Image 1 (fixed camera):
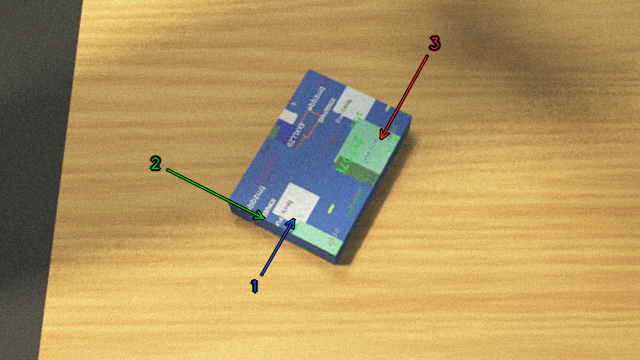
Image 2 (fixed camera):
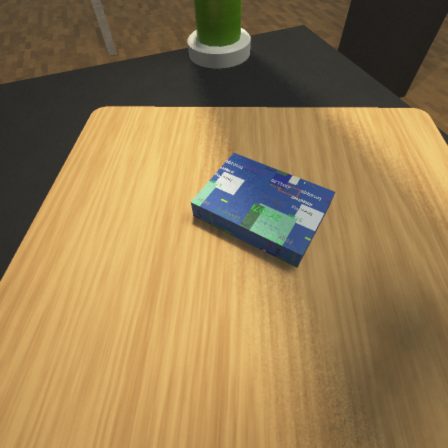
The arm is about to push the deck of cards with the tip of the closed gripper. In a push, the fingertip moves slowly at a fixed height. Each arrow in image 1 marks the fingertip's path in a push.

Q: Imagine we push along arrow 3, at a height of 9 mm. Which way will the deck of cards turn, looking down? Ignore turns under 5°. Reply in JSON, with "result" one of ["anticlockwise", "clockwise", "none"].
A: {"result": "clockwise"}

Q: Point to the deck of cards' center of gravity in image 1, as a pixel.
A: [321, 164]
